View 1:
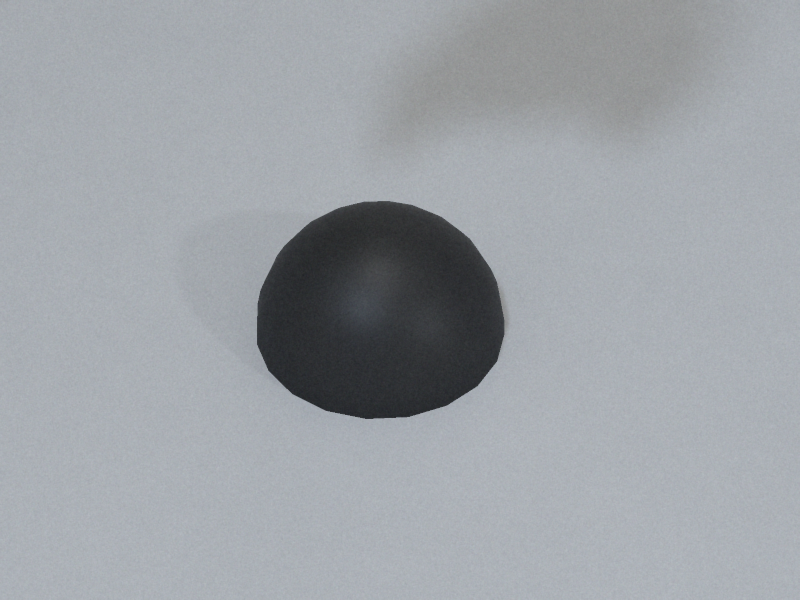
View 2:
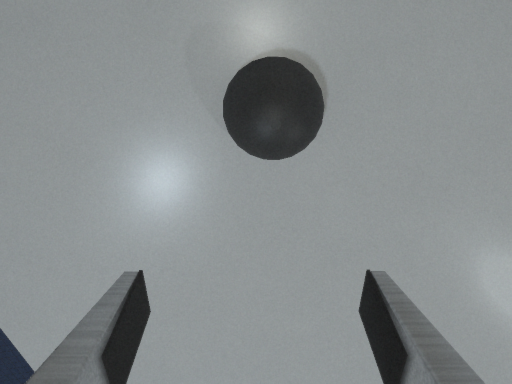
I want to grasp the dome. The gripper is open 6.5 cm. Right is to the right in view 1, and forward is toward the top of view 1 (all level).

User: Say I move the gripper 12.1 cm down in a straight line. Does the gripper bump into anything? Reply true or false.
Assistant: false
